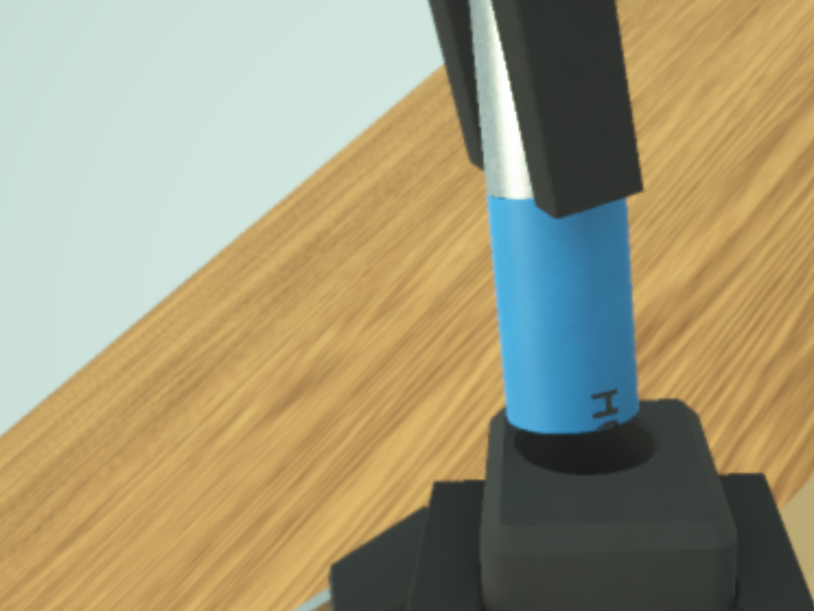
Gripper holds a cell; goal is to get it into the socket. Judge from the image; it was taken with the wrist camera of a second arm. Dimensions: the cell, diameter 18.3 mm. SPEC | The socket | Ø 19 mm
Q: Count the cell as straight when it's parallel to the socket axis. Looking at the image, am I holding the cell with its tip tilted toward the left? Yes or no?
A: No
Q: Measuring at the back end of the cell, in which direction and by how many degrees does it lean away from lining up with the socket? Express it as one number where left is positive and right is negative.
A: +3°
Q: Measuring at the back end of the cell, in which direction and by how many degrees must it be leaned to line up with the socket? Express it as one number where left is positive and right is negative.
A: -3°
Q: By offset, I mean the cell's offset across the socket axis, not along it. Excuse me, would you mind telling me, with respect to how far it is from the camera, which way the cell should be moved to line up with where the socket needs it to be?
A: Nearer the camera
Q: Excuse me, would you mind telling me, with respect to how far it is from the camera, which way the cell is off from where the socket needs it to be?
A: Too far from the camera
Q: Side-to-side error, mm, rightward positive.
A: -2.0 mm
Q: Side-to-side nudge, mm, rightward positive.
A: 2.0 mm
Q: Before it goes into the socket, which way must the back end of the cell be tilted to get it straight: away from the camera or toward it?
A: The back end must be tilted 6° toward the camera.
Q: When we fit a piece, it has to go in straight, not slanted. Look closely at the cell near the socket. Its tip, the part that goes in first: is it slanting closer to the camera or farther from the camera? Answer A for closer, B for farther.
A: A
